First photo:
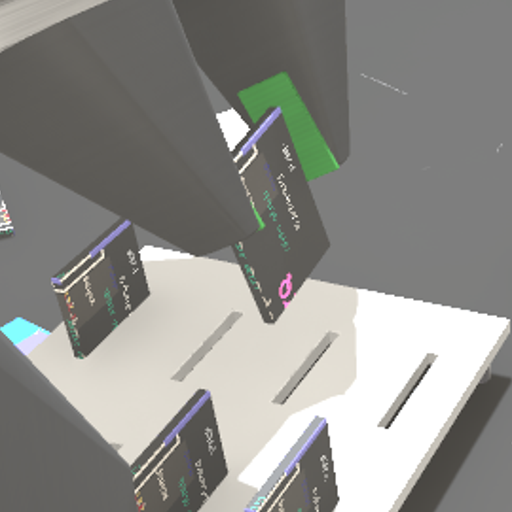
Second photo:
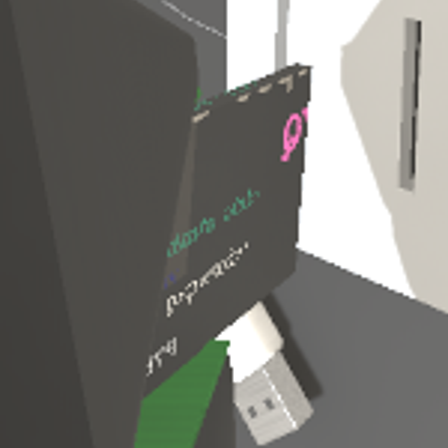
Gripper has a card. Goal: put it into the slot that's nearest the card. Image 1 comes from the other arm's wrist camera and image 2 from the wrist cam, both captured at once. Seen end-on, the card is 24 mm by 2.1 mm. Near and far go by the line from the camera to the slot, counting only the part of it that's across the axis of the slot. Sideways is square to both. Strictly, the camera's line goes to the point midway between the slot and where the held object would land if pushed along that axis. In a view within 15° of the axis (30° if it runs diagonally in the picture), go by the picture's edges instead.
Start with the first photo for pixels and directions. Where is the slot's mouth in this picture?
(306, 365)

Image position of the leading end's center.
(298, 283)

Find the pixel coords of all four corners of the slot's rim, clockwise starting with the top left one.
(328, 330), (339, 332), (282, 404), (270, 401)

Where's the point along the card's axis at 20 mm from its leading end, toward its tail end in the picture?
(264, 198)

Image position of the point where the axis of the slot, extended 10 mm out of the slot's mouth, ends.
(299, 326)

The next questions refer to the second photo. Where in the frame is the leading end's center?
(297, 167)

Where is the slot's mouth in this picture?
(408, 107)

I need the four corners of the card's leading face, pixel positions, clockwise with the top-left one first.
(297, 62), (313, 65), (296, 270), (280, 265)

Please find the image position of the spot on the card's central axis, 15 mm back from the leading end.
(209, 222)

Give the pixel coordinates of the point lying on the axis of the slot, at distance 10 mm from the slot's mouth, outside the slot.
(363, 135)

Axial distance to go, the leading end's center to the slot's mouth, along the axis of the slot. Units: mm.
20.5 mm

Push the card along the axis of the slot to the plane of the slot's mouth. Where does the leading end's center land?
(400, 104)

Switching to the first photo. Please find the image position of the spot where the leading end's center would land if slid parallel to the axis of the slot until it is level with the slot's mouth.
(312, 367)

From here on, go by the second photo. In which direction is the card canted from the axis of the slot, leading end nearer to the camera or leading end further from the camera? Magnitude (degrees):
further, 10°

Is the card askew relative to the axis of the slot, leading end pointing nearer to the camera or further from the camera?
further
